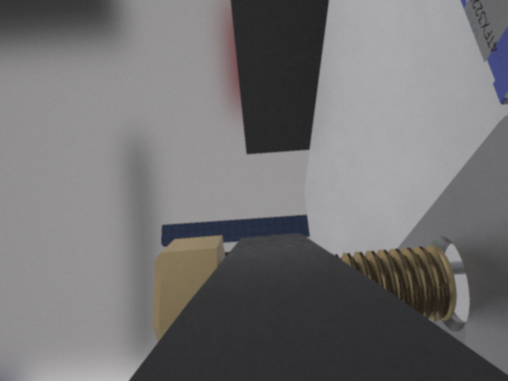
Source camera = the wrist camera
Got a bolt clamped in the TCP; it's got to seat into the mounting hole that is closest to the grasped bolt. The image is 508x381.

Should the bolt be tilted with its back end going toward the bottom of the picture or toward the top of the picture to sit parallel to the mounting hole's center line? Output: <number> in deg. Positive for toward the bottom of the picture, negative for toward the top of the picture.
-1
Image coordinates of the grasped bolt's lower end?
(440,282)
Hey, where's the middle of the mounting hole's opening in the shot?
(446,282)
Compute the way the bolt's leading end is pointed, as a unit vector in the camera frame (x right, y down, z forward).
[1.00, -0.08, -0.02]
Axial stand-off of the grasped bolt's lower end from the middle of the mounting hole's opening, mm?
1.5 mm
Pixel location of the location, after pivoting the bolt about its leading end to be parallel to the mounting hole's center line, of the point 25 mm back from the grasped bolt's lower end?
(345,288)
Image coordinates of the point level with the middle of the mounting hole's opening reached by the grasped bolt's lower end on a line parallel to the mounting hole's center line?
(446,281)
